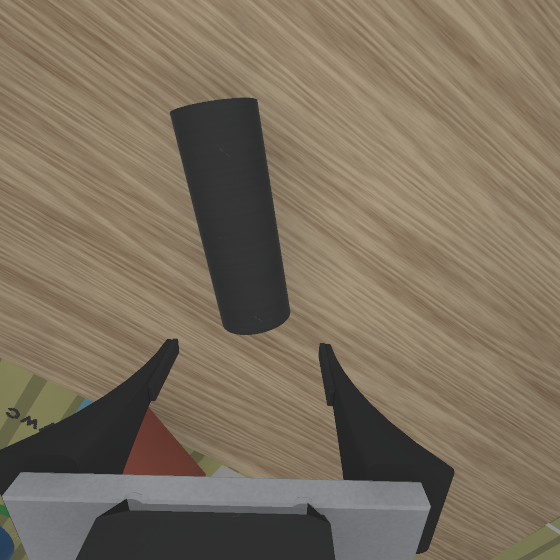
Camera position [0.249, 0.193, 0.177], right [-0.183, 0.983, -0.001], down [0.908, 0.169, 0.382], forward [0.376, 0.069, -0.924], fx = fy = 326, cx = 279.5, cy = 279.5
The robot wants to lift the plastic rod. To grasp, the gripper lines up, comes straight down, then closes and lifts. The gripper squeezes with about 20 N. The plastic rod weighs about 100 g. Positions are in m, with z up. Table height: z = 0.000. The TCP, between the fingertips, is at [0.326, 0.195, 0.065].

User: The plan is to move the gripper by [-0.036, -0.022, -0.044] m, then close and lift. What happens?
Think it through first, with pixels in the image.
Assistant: Open fingertips: [164, 224] and [282, 228]
Their height above the table: 0.021 m
Way in: clear.
The fingers overlap it by 0.017 m from their tips.
Width at the pads: 0.038 m
Once gripped, the pads press on it about 10° from head-on.
Weight: about 100 g
Center of mass: [237, 224], 0.001 m horizontally from the middle of where it's gripped
The pads can hold that.
Answer: It's held firmly, and lifts cleanly.

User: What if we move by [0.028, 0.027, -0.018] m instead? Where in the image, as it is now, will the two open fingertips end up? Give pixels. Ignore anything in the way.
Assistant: [241, 380] and [355, 383]

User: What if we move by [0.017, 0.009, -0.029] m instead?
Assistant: [211, 342] and [322, 345]

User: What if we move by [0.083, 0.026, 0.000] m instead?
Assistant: [220, 488] and [332, 491]

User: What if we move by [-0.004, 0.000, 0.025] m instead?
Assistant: [158, 376] and [329, 381]

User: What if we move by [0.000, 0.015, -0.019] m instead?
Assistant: [222, 326] and [344, 330]

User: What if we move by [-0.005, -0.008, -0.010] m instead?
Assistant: [168, 318] and [301, 322]
